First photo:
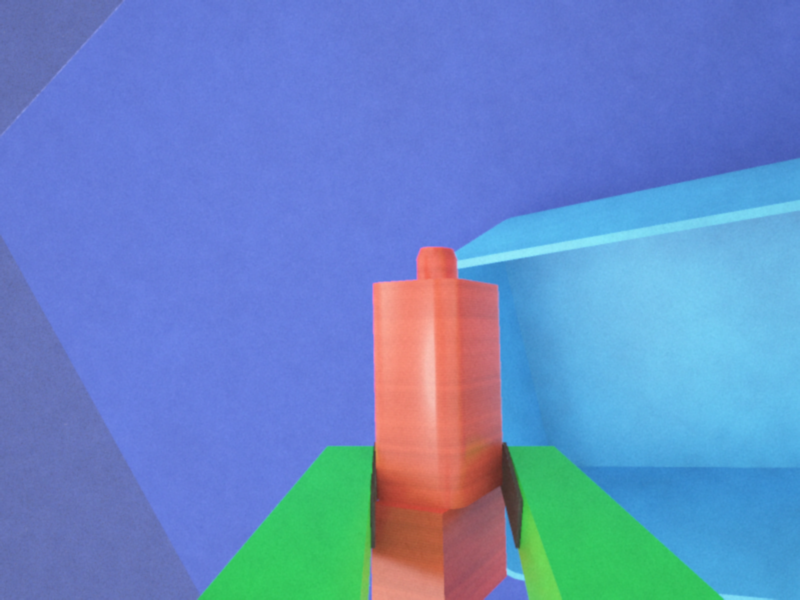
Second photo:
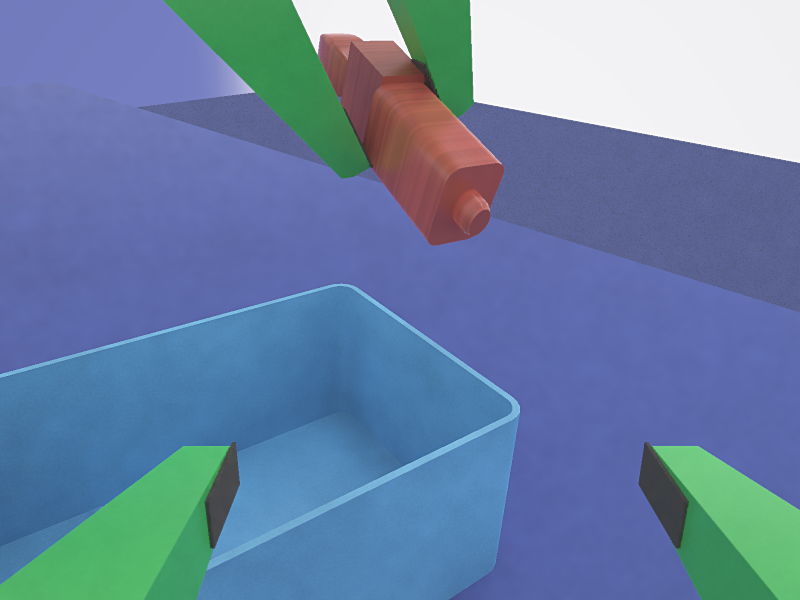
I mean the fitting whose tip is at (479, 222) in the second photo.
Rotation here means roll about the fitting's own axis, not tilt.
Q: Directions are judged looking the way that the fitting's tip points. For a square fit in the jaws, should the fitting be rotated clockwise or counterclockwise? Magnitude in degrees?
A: clockwise, 29.4 deg
